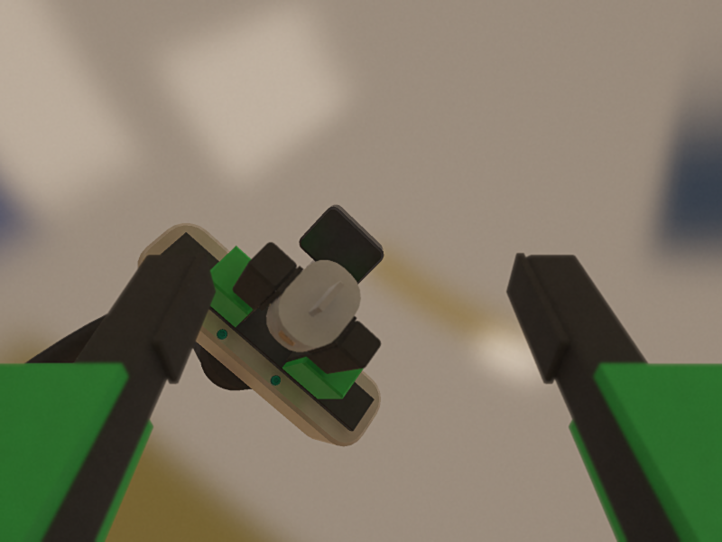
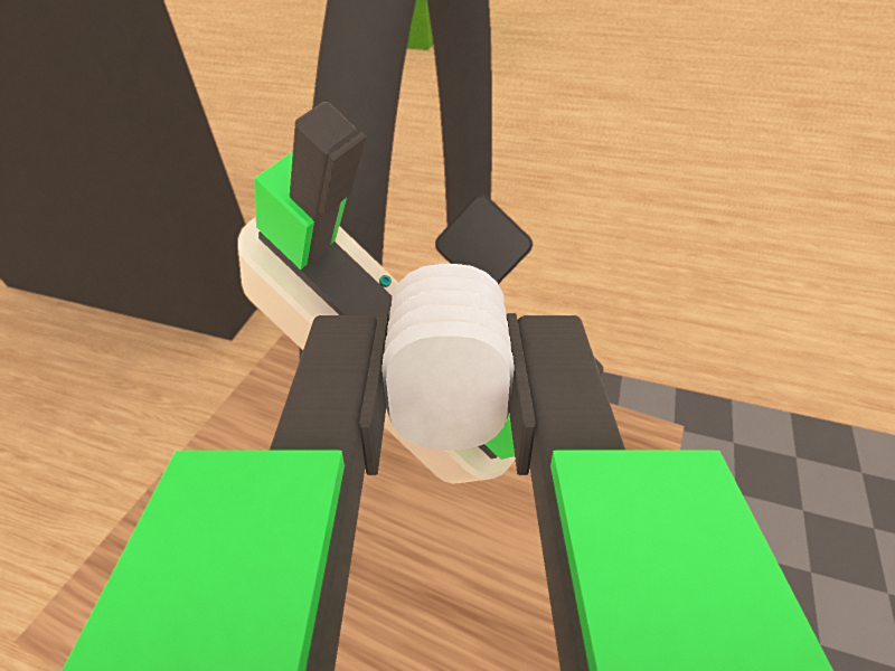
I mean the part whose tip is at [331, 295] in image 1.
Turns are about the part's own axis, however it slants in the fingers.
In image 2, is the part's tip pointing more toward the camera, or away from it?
away
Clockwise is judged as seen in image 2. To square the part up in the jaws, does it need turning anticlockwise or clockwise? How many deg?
clockwise, 1°
